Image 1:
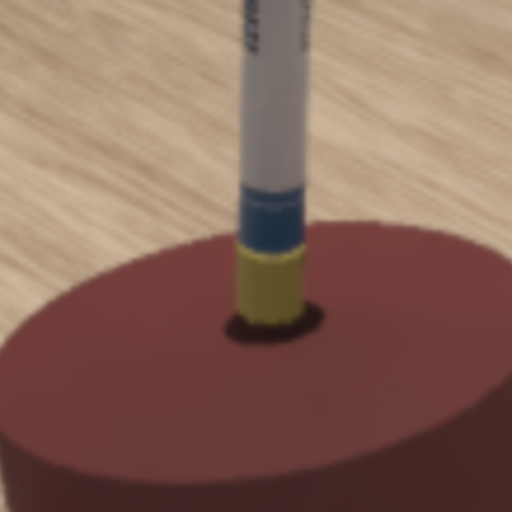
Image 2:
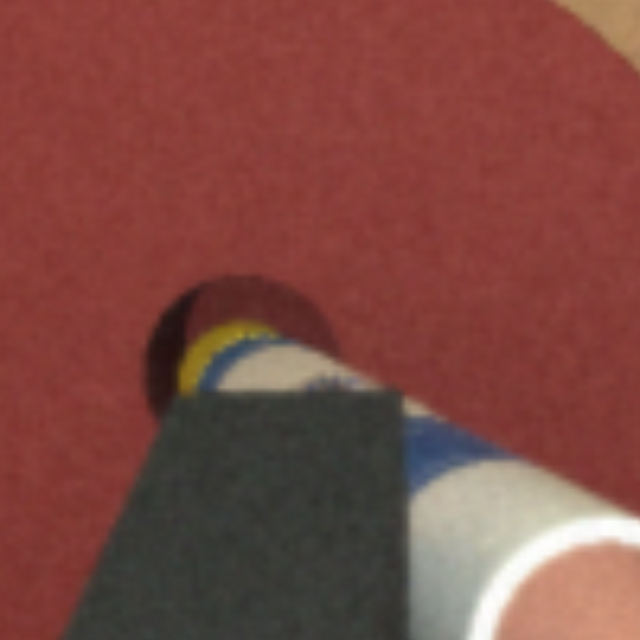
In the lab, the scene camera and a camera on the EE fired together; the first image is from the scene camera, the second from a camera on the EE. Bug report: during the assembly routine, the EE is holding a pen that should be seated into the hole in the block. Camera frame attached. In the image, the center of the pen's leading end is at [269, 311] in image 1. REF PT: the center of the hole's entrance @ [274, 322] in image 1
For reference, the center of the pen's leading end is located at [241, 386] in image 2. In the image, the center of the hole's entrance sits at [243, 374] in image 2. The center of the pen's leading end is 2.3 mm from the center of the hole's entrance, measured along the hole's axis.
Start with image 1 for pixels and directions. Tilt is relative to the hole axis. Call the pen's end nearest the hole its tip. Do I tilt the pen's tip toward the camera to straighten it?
Yes.

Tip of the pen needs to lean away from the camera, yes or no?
No

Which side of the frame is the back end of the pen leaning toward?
Right

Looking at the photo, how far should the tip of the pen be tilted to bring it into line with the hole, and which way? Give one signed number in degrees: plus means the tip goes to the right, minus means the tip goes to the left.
10°
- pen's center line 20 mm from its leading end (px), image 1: [272, 200]
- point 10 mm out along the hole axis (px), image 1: [264, 265]
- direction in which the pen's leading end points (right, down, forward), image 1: [0.01, 0.89, 0.46]
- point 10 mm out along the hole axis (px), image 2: [233, 385]
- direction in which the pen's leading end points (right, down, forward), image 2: [-0.28, -0.09, 0.96]
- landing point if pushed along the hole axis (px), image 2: [244, 384]
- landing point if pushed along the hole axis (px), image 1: [272, 324]
